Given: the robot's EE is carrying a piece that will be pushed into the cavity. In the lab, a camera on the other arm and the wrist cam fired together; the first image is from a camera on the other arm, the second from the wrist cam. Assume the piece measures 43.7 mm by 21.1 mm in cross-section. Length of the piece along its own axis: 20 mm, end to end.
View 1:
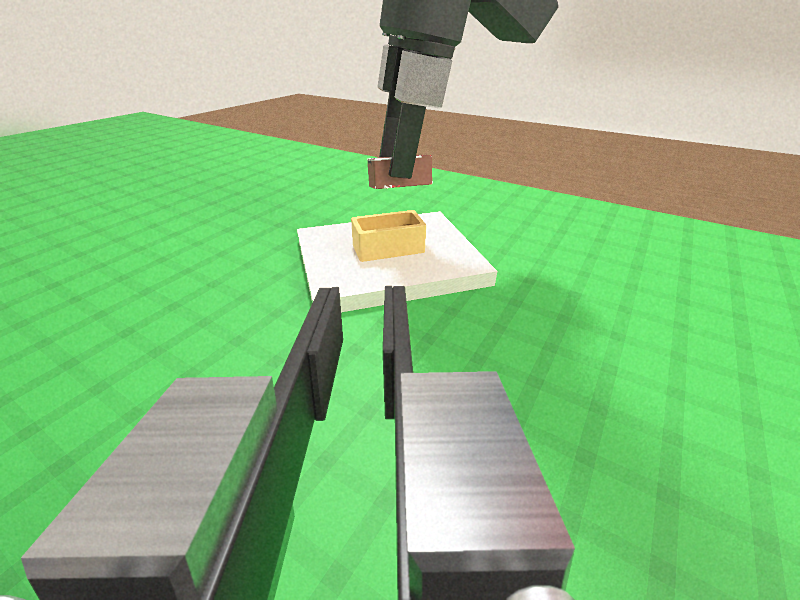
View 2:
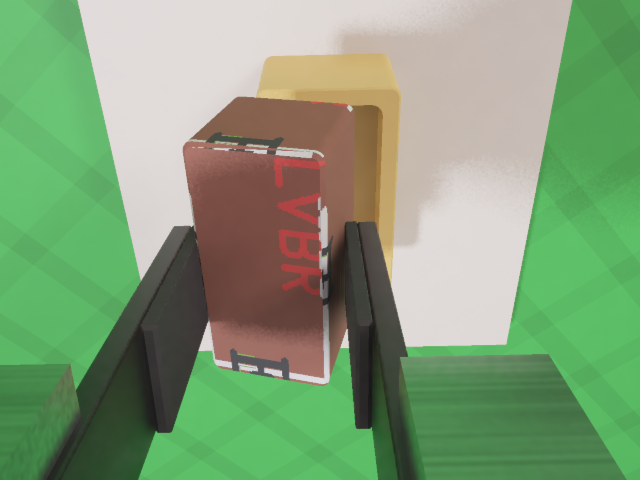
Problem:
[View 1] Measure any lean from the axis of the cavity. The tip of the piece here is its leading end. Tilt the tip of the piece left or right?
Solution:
Left

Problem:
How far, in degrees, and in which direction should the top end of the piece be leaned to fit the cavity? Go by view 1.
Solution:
3.3° to the right

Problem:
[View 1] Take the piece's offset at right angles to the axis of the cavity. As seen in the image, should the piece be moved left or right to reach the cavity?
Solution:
Left

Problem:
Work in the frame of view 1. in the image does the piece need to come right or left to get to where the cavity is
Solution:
left

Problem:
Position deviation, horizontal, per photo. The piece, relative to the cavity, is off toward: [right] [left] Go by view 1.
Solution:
Right

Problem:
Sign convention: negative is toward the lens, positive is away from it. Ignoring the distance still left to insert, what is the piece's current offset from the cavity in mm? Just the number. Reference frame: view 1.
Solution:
9.2

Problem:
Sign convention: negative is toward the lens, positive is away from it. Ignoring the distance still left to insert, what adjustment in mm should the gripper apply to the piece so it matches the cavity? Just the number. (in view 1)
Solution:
-9.2

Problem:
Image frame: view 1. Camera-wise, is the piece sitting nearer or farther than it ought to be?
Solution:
farther

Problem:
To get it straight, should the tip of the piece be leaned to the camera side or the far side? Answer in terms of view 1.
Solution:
Lean it 14.7° to the far side.

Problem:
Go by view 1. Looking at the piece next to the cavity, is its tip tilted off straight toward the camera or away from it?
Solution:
Its tip is tilted off toward the camera.

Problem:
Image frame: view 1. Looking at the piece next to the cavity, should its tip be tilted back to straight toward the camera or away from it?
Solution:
Its tip should be tilted back away from the camera.
